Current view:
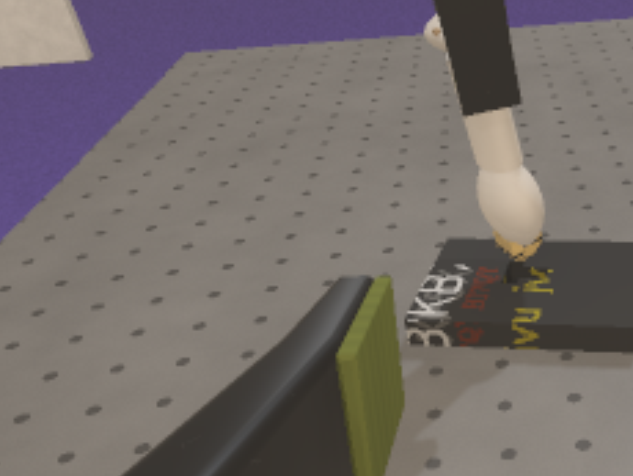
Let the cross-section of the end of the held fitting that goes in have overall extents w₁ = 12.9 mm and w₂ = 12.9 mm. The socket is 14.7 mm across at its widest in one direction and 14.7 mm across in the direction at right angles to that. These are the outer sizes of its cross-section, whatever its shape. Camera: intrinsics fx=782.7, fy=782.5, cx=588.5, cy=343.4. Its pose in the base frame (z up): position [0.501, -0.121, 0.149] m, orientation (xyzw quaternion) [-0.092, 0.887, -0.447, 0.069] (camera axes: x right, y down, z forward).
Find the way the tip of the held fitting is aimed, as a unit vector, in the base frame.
[-0.13, -0.07, -0.99]
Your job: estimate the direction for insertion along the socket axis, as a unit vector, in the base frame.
[0.00, 0.00, -1.00]
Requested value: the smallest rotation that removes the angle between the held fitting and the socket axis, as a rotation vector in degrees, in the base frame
[4, -7, 0]
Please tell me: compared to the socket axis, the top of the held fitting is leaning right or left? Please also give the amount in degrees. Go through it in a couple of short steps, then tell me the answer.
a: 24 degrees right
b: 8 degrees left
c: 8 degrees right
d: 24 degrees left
Tip at (525, 255)
50 mm back along its center line: (487, 117)
If it were straight, that would be at (511, 111)
The difference has a component of 23.7 px left
At about 3.32 px/mm, that's 23.7 / 3.32 = 7.1 mm
Its top leans asin(7.1 / 50) = 8° that way, so its tip points right
Answer: b
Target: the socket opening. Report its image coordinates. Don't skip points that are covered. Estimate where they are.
(526, 272)
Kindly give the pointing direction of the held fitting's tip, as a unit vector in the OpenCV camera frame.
[0.18, 0.77, 0.62]
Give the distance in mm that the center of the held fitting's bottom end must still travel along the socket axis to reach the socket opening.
6.8 mm
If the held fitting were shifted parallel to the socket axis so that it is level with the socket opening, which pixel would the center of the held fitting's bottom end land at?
(527, 273)
